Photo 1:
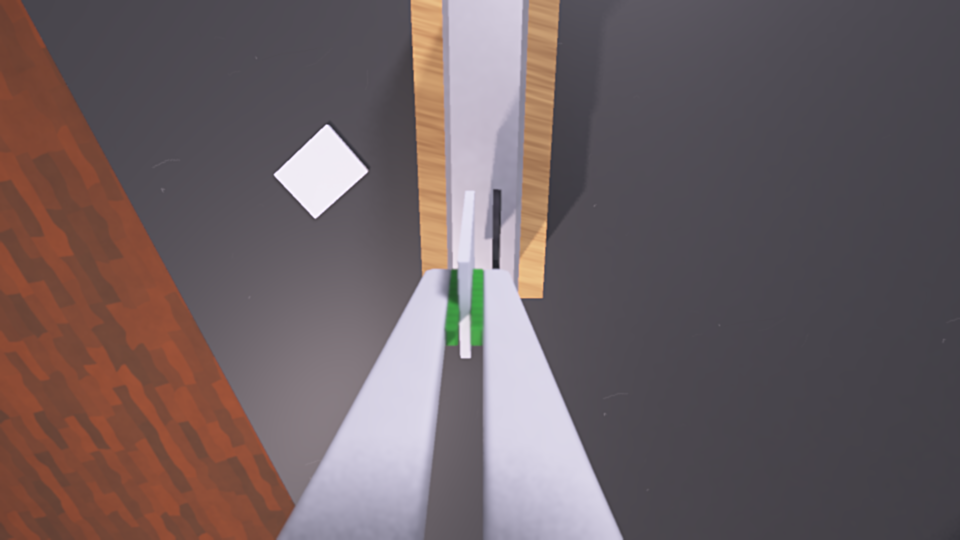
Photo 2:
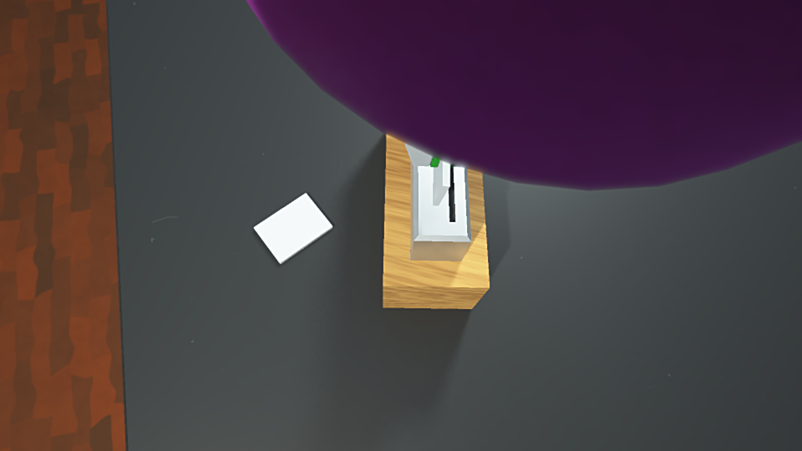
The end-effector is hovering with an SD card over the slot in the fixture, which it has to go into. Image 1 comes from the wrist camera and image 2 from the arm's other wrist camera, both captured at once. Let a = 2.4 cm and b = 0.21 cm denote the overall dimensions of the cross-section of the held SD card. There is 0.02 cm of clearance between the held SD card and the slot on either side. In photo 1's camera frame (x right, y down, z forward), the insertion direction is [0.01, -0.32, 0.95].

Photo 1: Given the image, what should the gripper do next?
Swing the SD card's rear end 15° toward the top of the picture, pivoting on its leading end. Move the SD card 7.1 mm to the right and 2.1 mm toward the bottom of the picture. Then guide it straight in.

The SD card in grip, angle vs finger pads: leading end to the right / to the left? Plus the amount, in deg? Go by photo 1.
1° right

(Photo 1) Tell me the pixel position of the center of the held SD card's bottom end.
(470, 234)

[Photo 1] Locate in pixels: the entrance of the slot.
(496, 232)

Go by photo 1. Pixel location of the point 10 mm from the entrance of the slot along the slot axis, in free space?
(497, 241)

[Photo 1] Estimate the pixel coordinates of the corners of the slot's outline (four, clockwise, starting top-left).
(492, 189), (501, 189), (499, 272), (491, 272)

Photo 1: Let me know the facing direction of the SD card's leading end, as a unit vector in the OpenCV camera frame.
[0.02, -0.55, 0.83]

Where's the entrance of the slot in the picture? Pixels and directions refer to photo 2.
(451, 192)

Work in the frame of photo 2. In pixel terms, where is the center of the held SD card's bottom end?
(435, 172)

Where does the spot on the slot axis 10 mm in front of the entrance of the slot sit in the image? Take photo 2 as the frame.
(455, 180)

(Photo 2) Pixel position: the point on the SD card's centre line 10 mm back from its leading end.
(438, 165)

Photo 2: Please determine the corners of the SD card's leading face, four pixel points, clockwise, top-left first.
(433, 140), (439, 140), (438, 205), (432, 205)

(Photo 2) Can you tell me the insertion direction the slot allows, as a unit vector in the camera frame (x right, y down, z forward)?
[-0.04, 0.37, 0.93]

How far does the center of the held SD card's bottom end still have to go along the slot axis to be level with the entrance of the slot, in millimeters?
11.3 mm

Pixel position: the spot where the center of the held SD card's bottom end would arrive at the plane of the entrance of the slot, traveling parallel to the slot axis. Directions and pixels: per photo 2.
(432, 187)

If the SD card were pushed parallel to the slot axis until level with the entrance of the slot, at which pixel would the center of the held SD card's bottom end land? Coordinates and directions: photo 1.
(471, 225)
